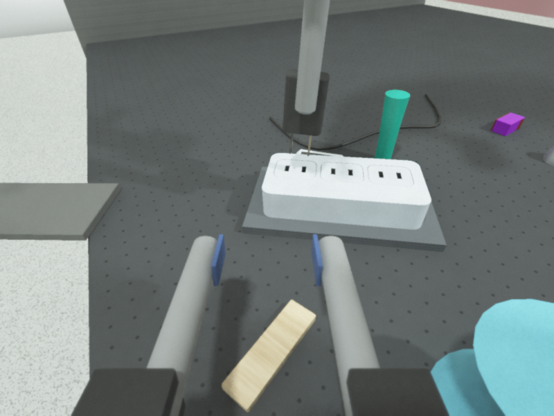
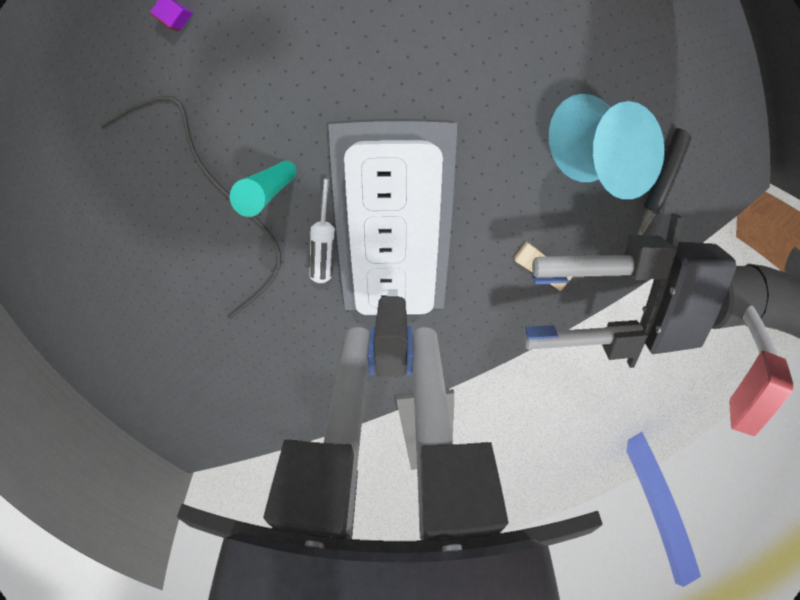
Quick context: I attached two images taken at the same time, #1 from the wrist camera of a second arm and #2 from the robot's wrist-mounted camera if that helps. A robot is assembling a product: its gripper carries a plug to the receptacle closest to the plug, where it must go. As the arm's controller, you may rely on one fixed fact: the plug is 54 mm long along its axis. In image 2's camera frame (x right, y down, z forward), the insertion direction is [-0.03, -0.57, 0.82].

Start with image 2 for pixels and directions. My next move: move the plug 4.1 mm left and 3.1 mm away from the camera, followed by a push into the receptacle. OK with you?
No. Swing the plug's back end 4° away from the camera, pivoting on its tip. Then make that move, and guide it straight in.
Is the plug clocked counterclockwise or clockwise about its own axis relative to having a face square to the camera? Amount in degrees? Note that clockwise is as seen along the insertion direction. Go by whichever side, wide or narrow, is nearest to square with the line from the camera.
3° counterclockwise
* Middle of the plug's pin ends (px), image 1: (299, 153)
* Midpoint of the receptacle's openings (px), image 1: (295, 168)
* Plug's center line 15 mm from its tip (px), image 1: (301, 133)
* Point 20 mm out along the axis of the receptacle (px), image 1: (295, 145)
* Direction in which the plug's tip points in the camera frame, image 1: [-0.05, 0.77, 0.64]
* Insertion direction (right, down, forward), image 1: [0.02, 0.76, 0.65]
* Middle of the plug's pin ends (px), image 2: (393, 299)
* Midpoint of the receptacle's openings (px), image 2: (386, 288)
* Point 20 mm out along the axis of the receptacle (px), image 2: (386, 306)
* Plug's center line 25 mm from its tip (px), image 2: (392, 322)
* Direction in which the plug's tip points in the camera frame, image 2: [0.00, -0.51, 0.86]
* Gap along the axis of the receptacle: 16.2 mm
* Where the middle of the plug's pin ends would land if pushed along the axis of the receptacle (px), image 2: (392, 284)
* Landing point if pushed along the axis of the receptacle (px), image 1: (298, 172)
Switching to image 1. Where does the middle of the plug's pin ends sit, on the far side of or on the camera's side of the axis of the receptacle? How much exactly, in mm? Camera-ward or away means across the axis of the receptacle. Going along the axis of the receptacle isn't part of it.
4.3 mm to the camera's side
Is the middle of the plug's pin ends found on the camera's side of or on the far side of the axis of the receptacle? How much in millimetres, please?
4.3 mm to the camera's side
